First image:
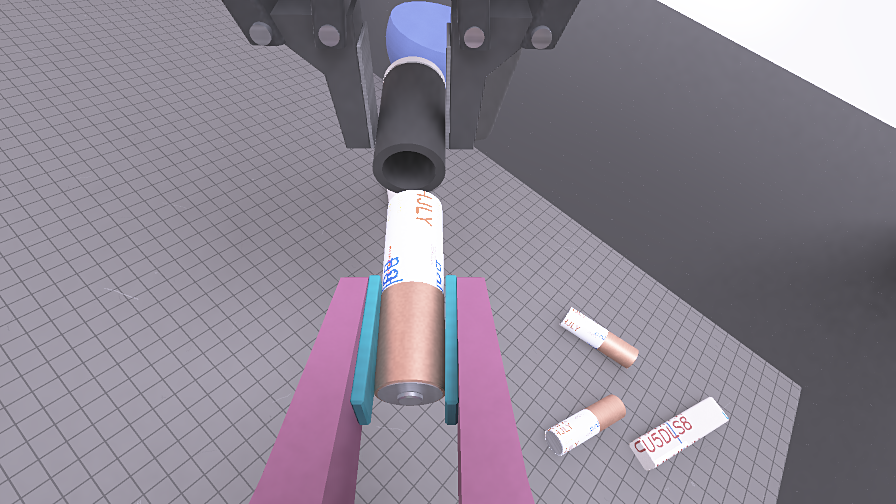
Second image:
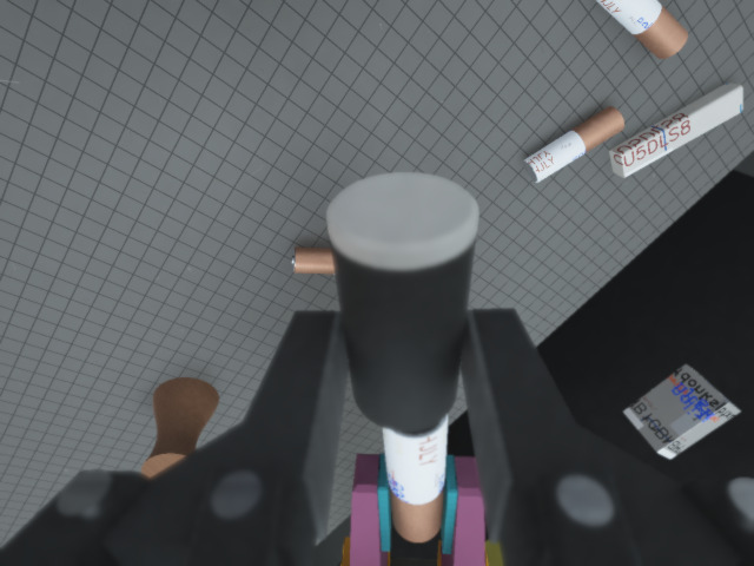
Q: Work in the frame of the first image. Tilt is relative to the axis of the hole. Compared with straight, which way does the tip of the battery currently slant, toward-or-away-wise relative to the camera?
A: Away from the camera
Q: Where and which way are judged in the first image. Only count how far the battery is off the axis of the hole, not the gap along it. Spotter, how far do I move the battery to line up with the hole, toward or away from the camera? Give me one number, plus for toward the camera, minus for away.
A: +1.9 mm
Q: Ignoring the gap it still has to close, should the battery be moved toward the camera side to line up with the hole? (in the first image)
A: Yes
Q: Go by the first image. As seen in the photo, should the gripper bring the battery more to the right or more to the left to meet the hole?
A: It should bring it more to the left.
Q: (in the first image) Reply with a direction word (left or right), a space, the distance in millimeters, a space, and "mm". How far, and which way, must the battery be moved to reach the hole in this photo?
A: left 2.2 mm
